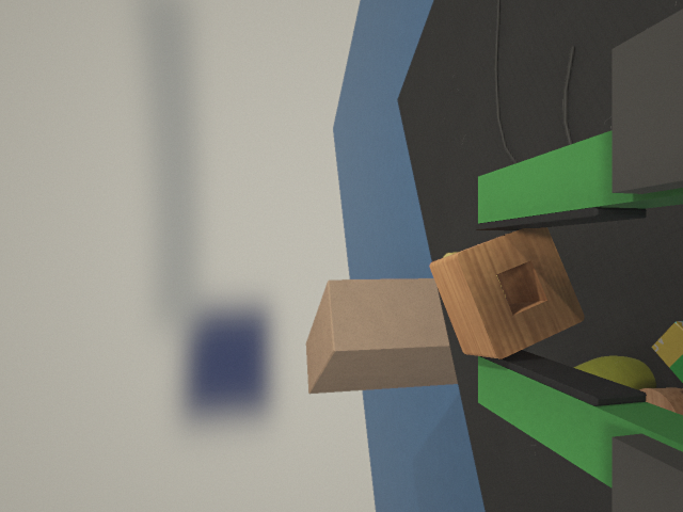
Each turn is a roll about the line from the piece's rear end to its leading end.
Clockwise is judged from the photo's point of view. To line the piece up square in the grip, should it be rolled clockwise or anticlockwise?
clockwise
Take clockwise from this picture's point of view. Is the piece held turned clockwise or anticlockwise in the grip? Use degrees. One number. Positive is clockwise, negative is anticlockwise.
-19
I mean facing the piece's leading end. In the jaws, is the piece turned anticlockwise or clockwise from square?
clockwise
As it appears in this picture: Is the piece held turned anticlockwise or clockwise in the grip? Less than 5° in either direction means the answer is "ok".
anticlockwise
